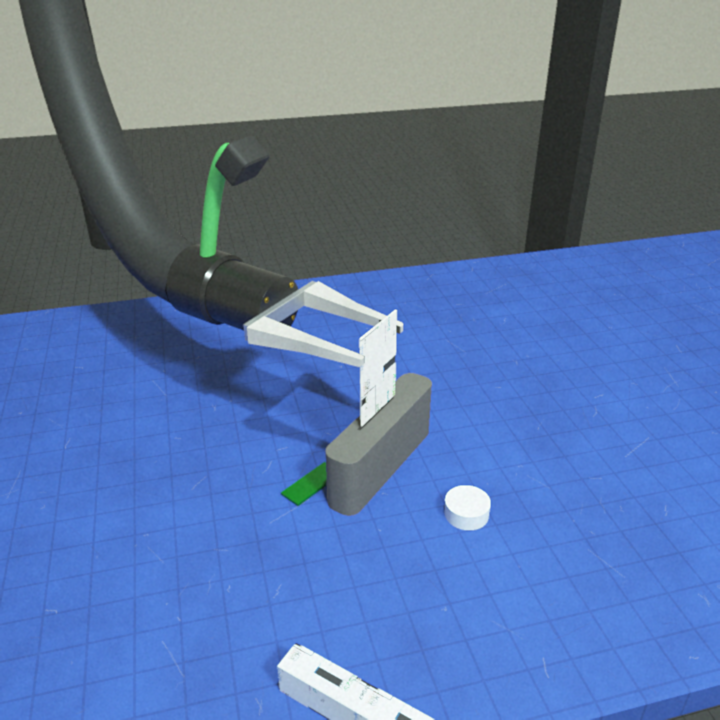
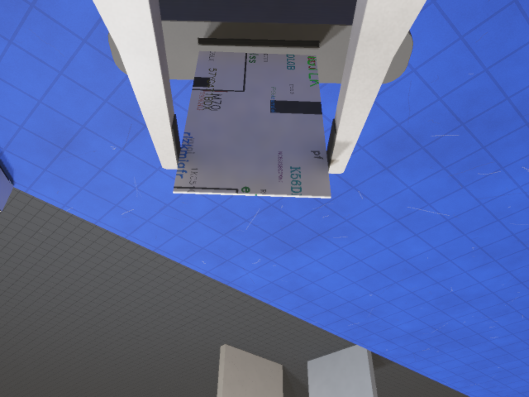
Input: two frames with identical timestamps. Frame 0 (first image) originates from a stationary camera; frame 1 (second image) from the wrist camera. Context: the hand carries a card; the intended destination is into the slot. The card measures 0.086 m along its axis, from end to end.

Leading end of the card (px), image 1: [378, 409]
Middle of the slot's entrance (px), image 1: [375, 412]
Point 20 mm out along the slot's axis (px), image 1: [376, 393]
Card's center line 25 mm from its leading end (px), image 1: [378, 386]
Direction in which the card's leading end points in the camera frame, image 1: [0.01, 0.84, 0.55]
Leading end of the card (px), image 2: [257, 53]
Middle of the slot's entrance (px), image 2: [259, 42]
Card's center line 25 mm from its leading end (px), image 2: [256, 86]
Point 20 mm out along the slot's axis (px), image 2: [258, 68]
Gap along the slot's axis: 4.4 mm
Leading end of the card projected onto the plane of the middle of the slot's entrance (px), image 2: [257, 48]
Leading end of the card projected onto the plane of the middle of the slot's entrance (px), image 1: [378, 414]

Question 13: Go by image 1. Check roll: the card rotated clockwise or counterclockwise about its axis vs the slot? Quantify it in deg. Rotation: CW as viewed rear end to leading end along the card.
0.7° clockwise

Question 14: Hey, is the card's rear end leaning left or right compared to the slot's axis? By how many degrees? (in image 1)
0.5° left

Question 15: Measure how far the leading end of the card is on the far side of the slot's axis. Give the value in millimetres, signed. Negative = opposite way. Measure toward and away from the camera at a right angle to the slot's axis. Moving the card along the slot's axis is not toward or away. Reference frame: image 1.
-1.9

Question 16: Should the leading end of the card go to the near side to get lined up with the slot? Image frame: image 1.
No

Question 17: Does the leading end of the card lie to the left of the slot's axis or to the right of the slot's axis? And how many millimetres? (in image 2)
0.5 mm left
